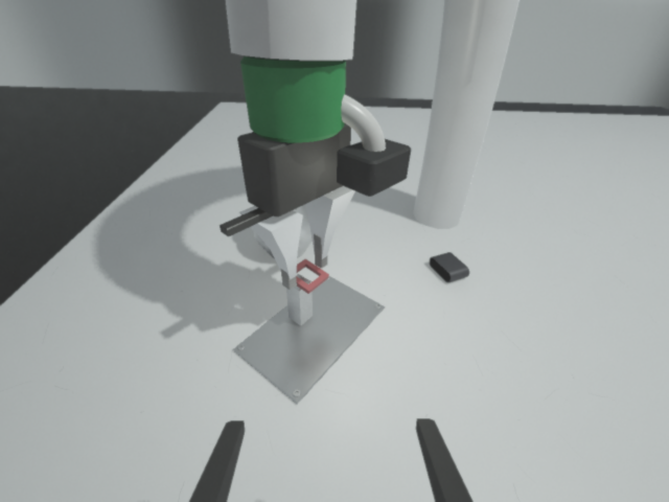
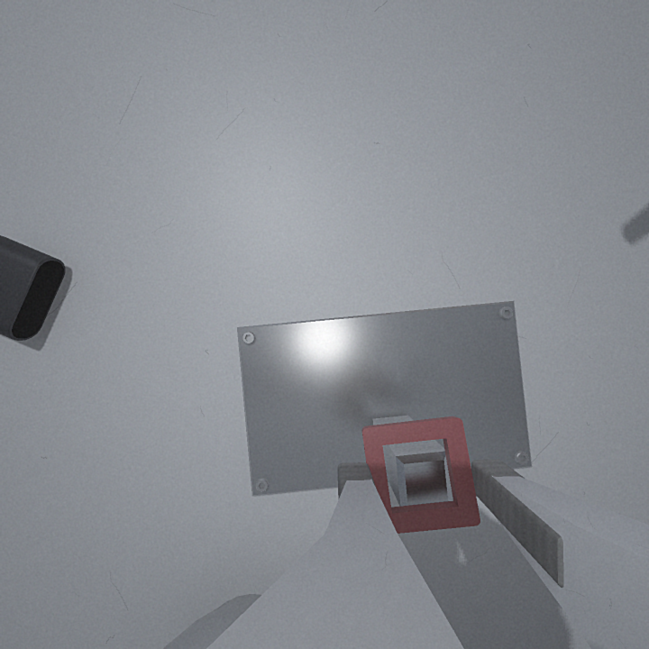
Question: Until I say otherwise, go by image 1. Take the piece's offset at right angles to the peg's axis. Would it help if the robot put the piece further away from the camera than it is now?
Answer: Yes
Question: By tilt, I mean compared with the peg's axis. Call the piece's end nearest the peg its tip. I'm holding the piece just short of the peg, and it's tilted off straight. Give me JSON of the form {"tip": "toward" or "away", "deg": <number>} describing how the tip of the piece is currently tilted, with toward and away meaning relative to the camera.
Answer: {"tip": "away", "deg": 3}
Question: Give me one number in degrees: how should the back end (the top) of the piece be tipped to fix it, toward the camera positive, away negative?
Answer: -3°
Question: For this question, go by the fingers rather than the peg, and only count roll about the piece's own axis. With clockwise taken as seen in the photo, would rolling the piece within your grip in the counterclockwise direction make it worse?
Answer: Yes
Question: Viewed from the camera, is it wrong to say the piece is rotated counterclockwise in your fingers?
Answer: No
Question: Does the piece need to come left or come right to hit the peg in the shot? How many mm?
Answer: Left, 7 mm
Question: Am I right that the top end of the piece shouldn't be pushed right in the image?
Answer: Yes
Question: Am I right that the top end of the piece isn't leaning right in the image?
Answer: No
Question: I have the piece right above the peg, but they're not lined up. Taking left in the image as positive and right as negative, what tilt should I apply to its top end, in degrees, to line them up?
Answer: 8°
